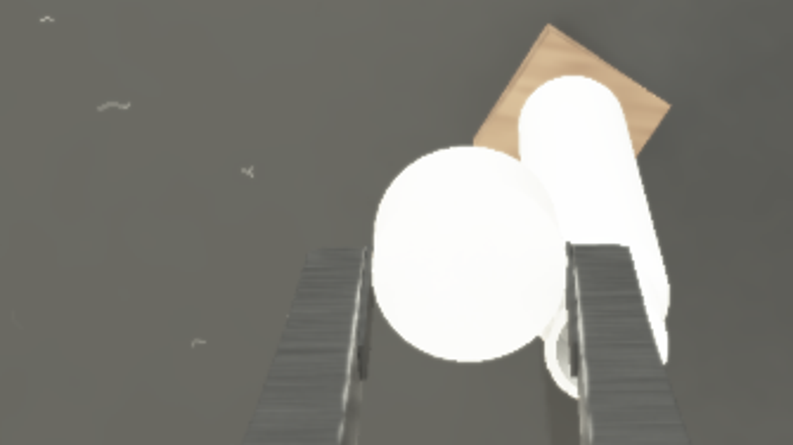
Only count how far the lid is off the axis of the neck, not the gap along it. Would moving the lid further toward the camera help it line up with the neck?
No

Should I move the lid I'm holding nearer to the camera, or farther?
I should move it farther.

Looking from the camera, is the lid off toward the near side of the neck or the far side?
Near side

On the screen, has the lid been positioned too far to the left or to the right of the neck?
It has been positioned too far to the left.

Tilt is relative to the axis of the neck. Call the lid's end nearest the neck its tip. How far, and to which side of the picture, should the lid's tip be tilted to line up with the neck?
2° to the right

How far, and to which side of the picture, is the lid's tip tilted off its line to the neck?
2° to the left
